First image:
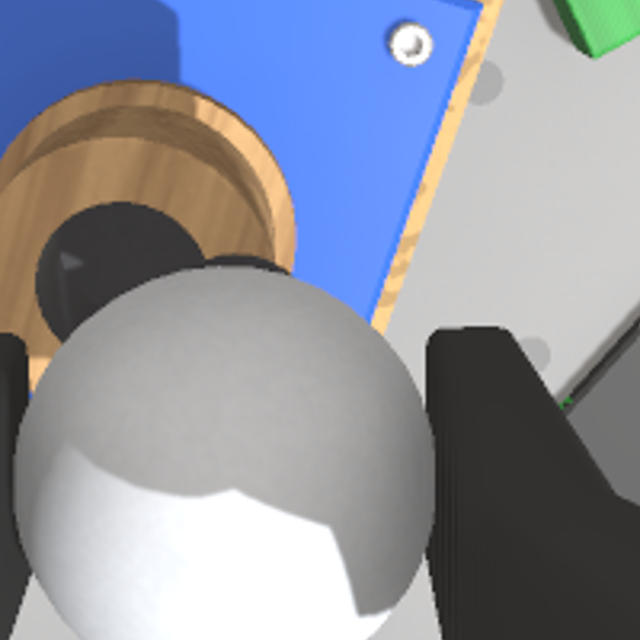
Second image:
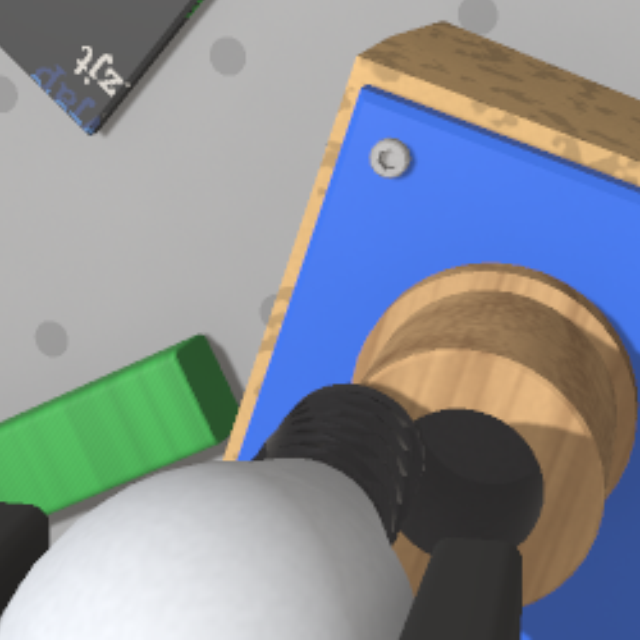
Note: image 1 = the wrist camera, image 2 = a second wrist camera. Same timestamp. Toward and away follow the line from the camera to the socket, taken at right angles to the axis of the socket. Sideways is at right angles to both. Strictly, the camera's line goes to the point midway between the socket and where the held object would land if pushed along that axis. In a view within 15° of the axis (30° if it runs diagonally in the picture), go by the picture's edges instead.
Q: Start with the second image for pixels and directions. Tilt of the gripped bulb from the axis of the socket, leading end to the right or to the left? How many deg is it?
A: 0 degrees
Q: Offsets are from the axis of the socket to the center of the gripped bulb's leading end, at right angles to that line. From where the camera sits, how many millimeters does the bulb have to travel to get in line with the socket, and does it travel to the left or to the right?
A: 10 mm, to the right
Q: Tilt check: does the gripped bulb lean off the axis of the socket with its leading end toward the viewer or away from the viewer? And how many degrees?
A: 1 degree toward
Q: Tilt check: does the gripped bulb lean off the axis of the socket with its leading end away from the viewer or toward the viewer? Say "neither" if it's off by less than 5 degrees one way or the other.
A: neither
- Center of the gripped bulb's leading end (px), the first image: (237, 326)
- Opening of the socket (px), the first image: (122, 286)
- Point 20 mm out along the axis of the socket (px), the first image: (94, 369)
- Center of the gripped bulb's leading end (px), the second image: (353, 451)
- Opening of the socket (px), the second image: (462, 486)
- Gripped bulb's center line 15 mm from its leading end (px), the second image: (294, 547)
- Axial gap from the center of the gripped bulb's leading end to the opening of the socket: 1 mm
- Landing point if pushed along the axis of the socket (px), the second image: (357, 444)
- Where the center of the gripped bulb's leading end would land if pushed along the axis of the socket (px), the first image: (237, 322)
